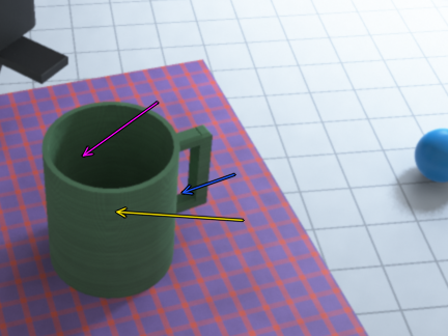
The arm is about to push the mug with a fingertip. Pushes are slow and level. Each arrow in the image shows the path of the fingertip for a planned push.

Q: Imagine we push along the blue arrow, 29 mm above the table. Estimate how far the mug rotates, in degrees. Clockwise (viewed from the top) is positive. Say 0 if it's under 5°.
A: 0
